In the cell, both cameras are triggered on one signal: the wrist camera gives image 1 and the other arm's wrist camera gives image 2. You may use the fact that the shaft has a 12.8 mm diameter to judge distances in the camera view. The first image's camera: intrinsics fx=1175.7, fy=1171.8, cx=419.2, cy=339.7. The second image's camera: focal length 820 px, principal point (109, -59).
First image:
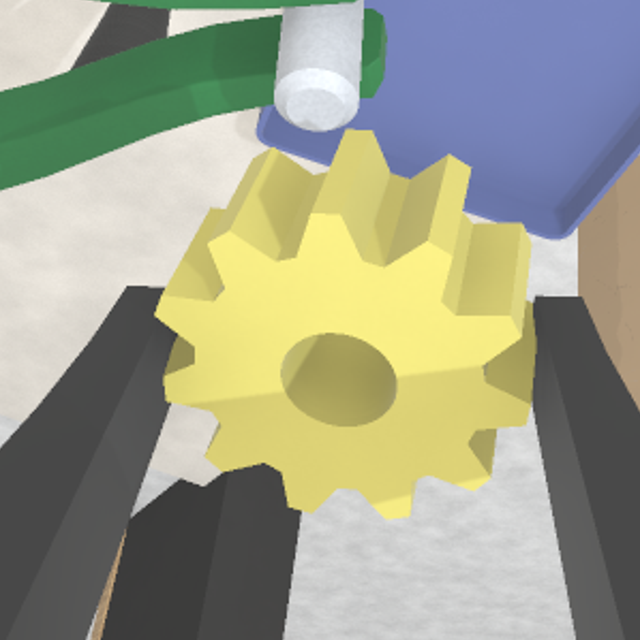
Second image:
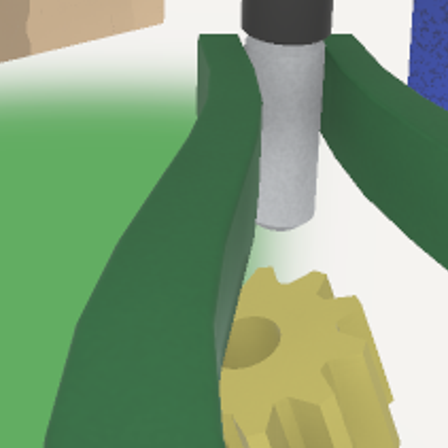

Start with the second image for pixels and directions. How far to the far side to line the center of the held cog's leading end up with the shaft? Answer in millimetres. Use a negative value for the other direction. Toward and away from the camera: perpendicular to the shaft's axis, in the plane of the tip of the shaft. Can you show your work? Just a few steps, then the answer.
The second image: leading end at (244, 341), shaft at (275, 216)
The first image: leading end at (367, 286), shaft at (315, 110)
Let g be the gap along the axis, d the offset away from the second image's camera, and s the offset to the right in the second image
s ≈ -4.5 mm
In the second image it looks 23.3 mm out along the axis: 0.85 g - 0.52 d - 0.01 s = 23.3
In the first image it looks 8.9 mm across the axis (right is positive): 0.9 d - 0.44 s = 8.9
Solving: g = 32.1 mm, d = 7.7 mm
Answer: -7.7

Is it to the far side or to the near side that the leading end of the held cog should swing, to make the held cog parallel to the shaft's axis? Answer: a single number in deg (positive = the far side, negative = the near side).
-1

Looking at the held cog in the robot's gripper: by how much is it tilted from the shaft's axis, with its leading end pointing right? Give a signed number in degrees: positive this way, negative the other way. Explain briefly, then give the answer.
Leading end at (244, 341)
20 mm back along its center line: (276, 431)
If it were straight, that would be at (240, 429)
The difference has a component of 36.4 px right
At about 5.28 px/mm, that's 36.4 / 5.28 = 6.9 mm
Its back end leans asin(6.9 / 20) = 20° that way, so its leading end points left
Answer: -20
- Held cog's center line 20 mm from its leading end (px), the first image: (340, 376)
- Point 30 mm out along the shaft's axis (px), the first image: (302, 266)
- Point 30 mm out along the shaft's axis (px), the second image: (267, 365)
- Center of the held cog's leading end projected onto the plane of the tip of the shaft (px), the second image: (250, 190)
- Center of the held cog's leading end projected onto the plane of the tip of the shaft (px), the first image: (374, 119)

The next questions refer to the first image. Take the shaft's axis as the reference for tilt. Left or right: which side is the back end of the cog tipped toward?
Left

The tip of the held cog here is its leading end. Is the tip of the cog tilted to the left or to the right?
The tip is tilted to the right.

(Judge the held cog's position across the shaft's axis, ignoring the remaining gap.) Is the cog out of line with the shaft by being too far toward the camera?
No

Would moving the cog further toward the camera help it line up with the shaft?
Yes
